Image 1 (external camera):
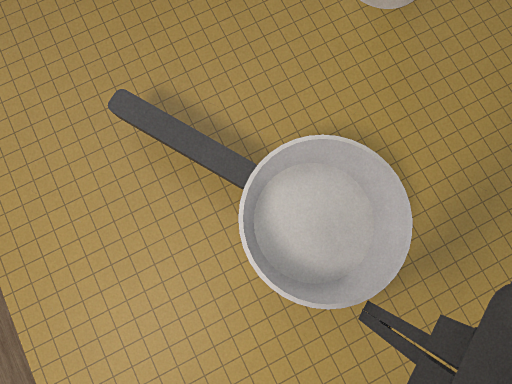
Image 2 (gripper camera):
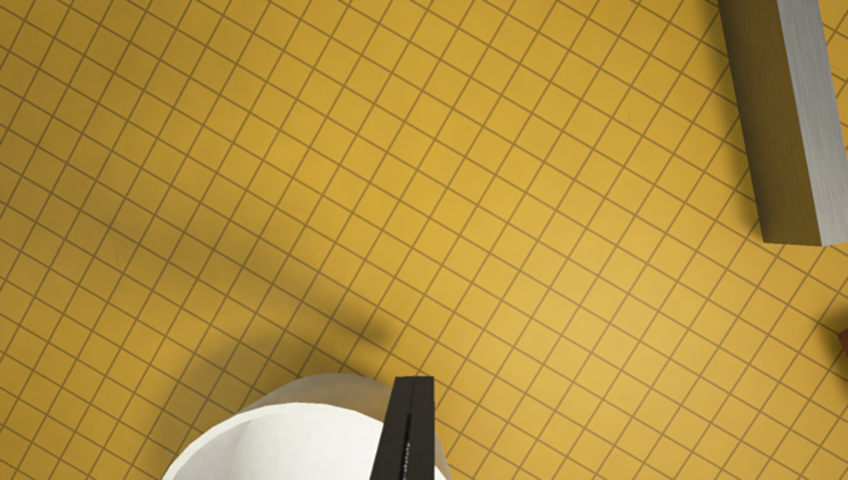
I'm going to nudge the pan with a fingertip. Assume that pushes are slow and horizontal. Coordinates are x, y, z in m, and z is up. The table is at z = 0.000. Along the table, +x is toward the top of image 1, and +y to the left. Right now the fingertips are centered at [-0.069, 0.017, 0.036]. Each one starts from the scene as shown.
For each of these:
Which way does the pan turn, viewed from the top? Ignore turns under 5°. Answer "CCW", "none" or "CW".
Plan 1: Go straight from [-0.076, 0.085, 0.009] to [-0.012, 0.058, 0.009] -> CCW
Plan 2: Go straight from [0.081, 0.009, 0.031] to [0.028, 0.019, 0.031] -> CW
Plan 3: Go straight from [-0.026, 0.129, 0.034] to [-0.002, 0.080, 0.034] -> none
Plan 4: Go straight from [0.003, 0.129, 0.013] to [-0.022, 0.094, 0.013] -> CCW
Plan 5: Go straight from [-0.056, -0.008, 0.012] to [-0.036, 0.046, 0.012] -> CW
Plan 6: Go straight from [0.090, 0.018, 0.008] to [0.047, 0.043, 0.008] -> none
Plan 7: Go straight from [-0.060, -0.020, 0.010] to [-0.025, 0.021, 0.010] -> none
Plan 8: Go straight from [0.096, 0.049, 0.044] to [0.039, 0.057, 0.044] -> none
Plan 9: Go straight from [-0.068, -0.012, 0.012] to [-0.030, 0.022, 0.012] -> none
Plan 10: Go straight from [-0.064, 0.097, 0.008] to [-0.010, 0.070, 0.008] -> none
